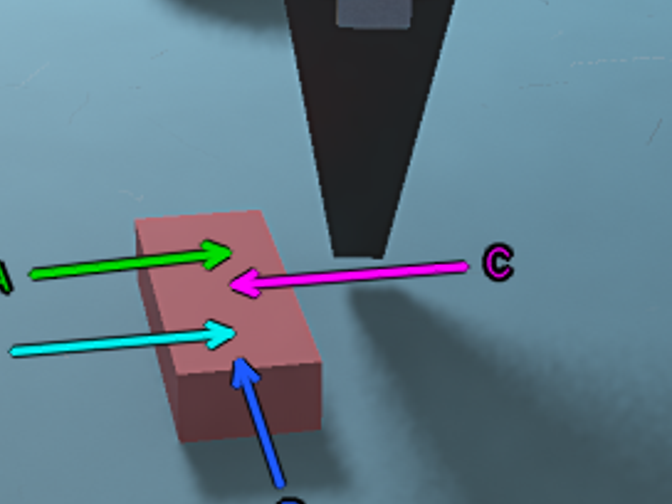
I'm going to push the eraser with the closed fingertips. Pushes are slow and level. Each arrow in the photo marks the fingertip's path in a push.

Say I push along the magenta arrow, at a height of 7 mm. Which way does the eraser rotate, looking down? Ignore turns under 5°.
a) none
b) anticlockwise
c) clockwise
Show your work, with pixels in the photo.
The push goes from [464, 266] to [235, 285].
In the photo, it goes mostly left.
The center of mass is at [222, 318].
The push's line passes above the center of mass.
Pushing left, above the center of mass, turns it counterclockwise.
Answer: b
